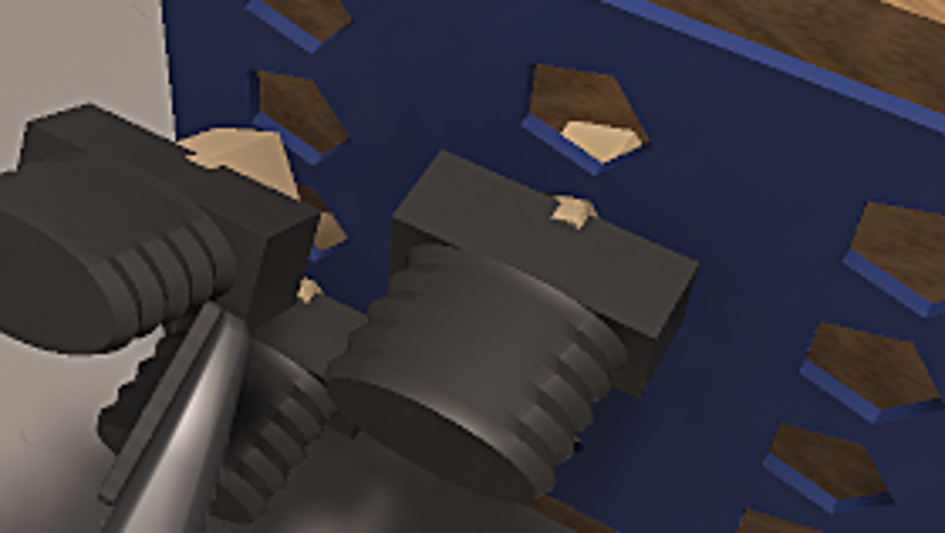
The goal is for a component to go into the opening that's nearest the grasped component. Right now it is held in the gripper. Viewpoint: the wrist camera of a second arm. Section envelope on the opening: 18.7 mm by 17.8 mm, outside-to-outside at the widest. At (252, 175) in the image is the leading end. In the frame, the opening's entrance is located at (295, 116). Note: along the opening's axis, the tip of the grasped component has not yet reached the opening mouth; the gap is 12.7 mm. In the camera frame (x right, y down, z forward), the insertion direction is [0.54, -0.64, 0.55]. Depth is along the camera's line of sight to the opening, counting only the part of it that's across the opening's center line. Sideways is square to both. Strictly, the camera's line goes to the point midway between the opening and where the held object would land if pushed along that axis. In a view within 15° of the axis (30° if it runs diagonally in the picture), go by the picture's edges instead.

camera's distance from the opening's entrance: 23.7 cm
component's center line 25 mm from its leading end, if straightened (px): (151, 295)
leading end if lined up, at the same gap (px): (248, 171)
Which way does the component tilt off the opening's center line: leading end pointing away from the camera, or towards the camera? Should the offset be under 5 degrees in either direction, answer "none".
away
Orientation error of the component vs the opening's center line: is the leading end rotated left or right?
right
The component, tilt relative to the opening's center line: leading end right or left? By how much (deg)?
15 degrees right
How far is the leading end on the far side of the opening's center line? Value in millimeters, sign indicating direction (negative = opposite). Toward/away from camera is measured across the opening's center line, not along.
0.0
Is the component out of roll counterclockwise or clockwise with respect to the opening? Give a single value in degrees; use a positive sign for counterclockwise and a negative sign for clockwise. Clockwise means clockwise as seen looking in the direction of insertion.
+1
